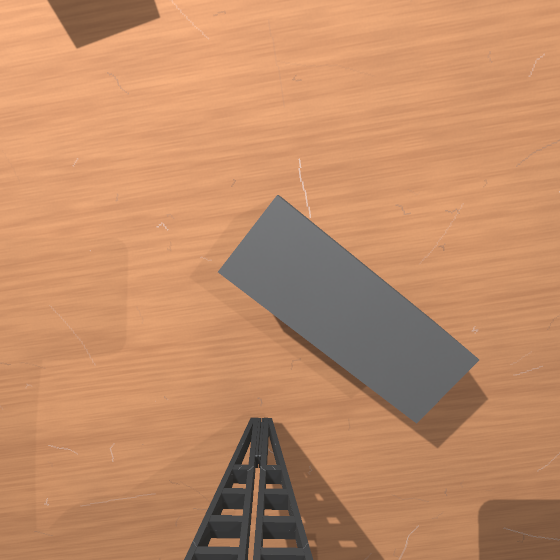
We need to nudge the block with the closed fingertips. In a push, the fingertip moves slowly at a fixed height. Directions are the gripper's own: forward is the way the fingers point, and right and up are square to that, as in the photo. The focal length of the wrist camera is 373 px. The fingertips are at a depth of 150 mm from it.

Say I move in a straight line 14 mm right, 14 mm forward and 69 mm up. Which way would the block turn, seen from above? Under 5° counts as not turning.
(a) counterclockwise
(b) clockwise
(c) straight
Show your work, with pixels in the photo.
The push goes from (261, 423) to (297, 249).
In the photo, it goes mostly up.
The center of mass is at (342, 300). Projected to the push's height, it's at (337, 291).
The push's line passes left of the center of mass.
Pushing up, left of the center of mass, turns it clockwise.
Answer: b

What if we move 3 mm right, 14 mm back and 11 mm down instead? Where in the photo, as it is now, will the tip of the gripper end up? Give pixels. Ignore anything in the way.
(268, 474)

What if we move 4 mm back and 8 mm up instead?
(260, 414)

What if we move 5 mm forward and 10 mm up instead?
(261, 395)

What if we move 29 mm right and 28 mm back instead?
(344, 489)

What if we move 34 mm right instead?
(345, 424)

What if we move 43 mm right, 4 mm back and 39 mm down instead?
(363, 501)

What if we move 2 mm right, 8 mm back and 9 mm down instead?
(266, 456)
